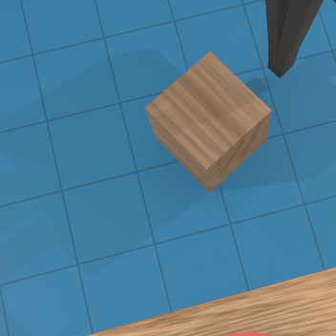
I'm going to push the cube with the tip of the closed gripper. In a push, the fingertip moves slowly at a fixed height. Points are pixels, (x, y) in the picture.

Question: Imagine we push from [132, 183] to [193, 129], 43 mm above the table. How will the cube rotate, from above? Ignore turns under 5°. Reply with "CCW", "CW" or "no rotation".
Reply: no rotation
